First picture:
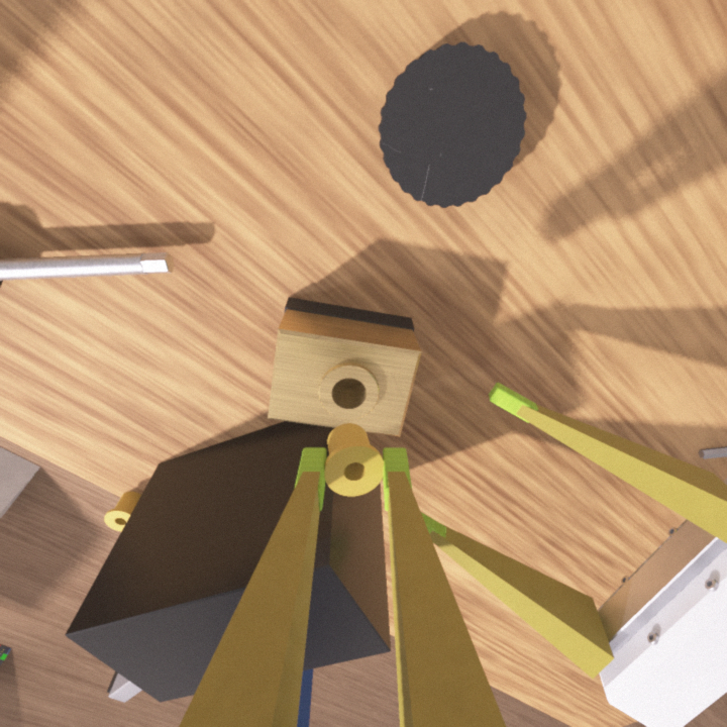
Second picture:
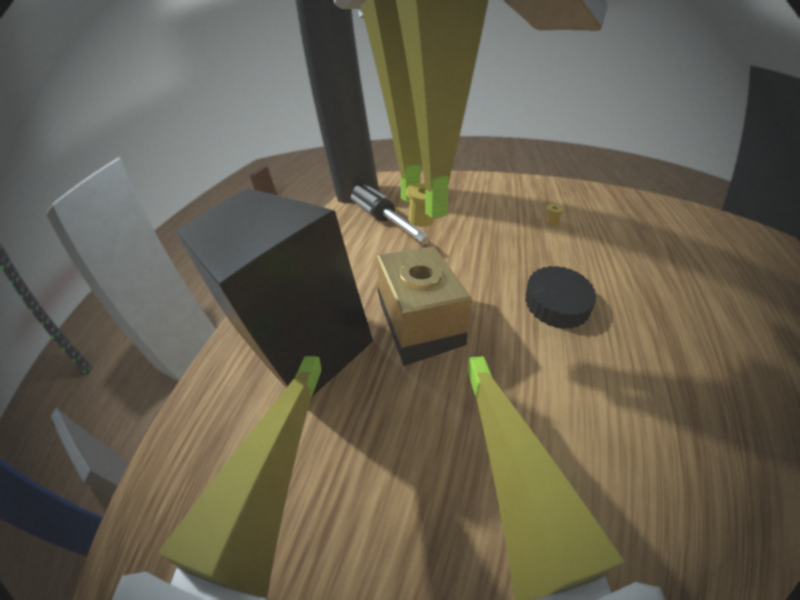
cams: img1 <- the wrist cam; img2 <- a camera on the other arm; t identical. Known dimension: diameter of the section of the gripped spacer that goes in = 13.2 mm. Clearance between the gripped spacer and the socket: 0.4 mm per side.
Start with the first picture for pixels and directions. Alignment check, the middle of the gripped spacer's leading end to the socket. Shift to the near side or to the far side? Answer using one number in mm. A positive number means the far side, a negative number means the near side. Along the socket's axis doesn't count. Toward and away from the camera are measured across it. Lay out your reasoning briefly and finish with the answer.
The first picture: leading end at x=347, y=440, socket at x=349, y=393
The second picture: leading end at x=421, y=219, socket at x=420, y=272
Let g be the gap along the axis, d the offset away from the first picture's camera, and s the offset to the right in the first picture
s ≈ -0.7 mm
In the first picture it looks 15.3 mm out along the axis: 0.46 g + 0.89 d = 15.3
In the second picture it looks 26.8 mm out along the axis: 0.82 g - 0.3 d - 0.49 s = 26.8
Solving: g = 32.4 mm, d = 0.4 mm
Answer: -0.4
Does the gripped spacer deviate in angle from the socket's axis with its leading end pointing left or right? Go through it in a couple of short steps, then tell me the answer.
Leading end at x=347, y=440
10 mm back along its center line: x=351, y=458
If it were straight, that would be at x=347, y=458
The difference has a component of 3.9 px right
At about 3.26 px/mm, that's 3.9 / 3.26 = 1.2 mm
Its tail end leans asin(1.2 / 10) = 7° that way, so its leading end points left
Answer: left
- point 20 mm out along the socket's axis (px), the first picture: x=349, y=419
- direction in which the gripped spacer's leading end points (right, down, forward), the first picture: [-0.16, -0.39, 0.91]
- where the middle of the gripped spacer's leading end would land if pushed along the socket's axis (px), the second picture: x=419, y=271
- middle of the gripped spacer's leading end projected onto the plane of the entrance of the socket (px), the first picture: x=347, y=394
